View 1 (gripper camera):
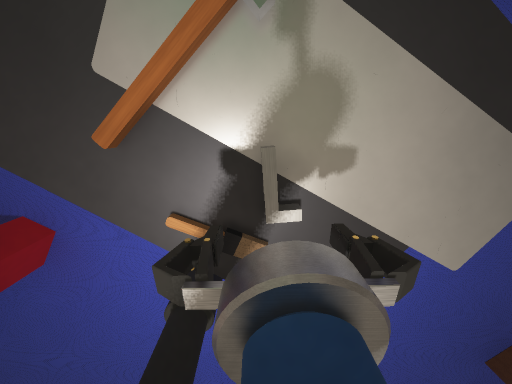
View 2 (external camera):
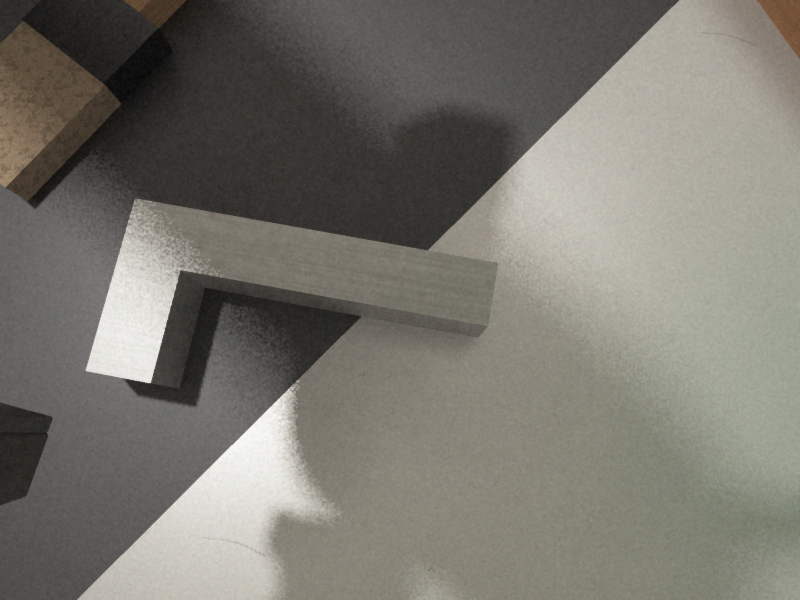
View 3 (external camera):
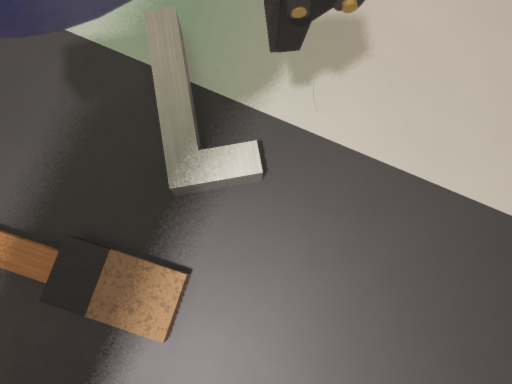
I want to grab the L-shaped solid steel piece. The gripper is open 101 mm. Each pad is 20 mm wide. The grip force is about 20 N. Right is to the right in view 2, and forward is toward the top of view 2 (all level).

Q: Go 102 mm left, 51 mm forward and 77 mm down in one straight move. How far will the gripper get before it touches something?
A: All the way
